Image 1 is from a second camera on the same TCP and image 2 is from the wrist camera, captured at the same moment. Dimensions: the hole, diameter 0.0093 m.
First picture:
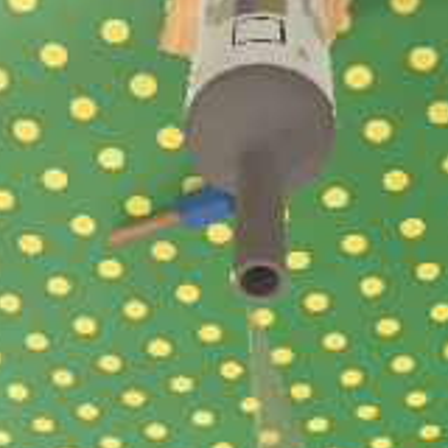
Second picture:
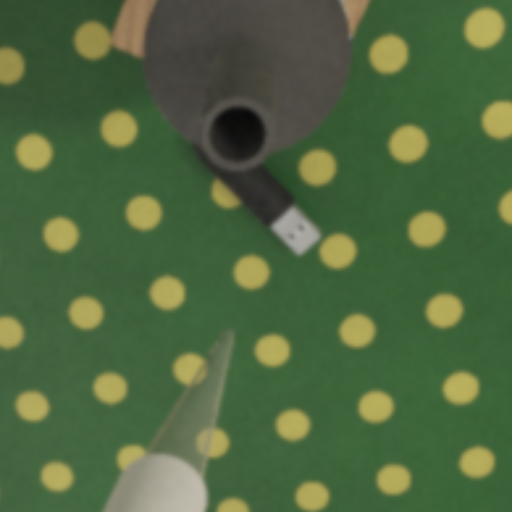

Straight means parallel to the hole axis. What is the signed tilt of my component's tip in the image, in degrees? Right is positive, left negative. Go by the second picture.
7.7°
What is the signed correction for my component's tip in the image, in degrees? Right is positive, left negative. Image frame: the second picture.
-7.7°
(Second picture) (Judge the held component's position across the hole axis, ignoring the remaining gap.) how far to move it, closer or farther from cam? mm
closer, 21 mm
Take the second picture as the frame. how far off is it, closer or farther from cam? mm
farther, 21 mm
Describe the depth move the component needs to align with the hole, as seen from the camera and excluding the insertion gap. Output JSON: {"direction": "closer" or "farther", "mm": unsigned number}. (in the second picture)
{"direction": "closer", "mm": 21}
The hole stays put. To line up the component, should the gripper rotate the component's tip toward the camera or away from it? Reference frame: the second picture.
Rotate the tip 3.1° away from the camera.
